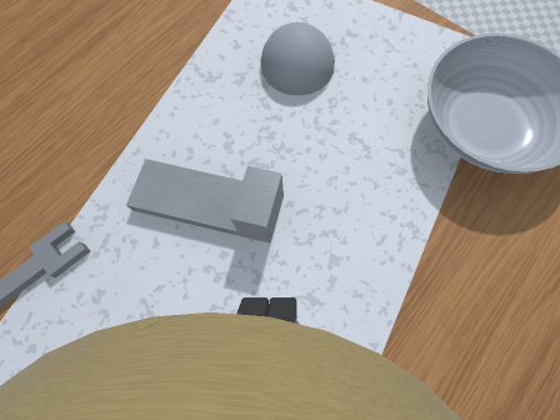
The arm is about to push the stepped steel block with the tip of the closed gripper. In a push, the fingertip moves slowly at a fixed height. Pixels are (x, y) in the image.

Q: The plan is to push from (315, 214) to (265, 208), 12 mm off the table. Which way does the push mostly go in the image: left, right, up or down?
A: left

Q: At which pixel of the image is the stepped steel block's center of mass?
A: (224, 201)

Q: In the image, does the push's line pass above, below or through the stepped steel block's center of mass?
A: Through it

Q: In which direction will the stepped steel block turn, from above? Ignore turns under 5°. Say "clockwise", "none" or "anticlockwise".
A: none
